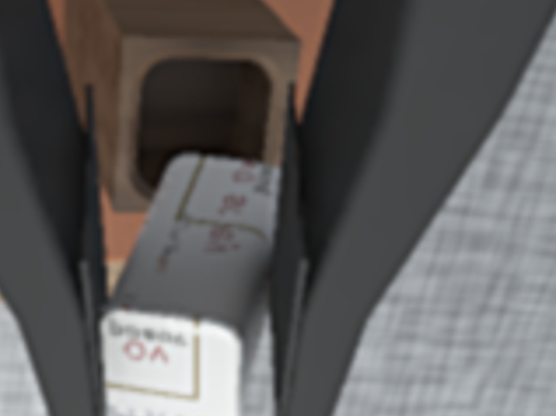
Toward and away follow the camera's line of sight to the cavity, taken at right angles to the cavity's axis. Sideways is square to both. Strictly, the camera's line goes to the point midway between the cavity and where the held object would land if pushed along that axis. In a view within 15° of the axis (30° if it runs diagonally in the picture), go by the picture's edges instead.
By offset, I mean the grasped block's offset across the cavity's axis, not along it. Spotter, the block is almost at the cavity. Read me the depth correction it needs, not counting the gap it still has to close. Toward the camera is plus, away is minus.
+6.2 mm

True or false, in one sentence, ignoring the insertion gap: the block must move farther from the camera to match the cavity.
False, it must not move farther from the camera.

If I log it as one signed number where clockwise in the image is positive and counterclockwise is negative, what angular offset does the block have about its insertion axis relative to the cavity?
-5.1°

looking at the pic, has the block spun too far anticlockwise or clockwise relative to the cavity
anticlockwise

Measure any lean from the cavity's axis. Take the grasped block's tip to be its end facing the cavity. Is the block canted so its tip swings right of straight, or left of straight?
Right

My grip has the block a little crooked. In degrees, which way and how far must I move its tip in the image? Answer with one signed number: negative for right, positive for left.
26.4°
